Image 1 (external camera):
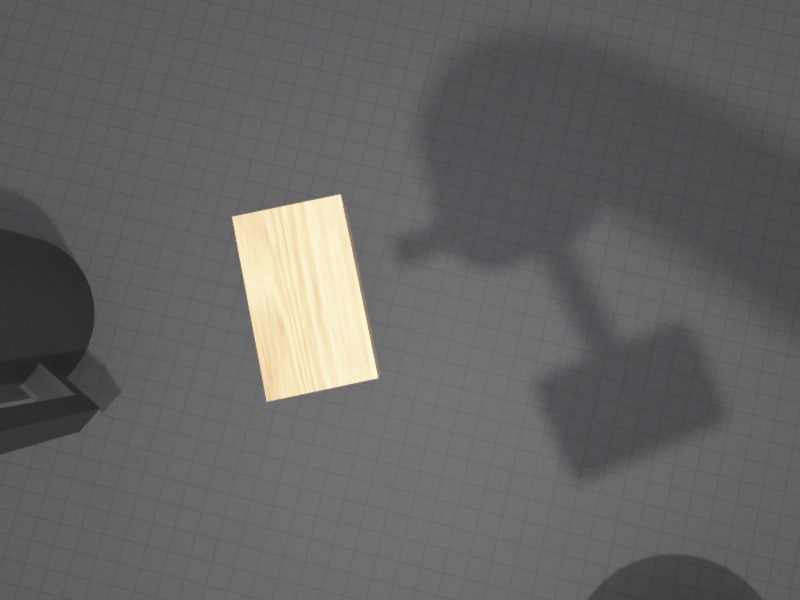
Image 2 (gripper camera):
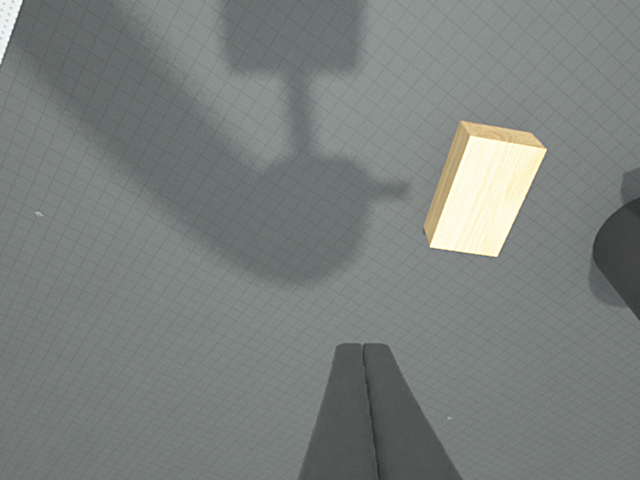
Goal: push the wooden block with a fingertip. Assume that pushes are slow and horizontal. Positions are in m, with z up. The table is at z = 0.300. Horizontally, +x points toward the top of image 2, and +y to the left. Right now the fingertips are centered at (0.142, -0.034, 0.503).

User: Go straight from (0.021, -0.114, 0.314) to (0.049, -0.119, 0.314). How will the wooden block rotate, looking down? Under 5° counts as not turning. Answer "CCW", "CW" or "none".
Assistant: none
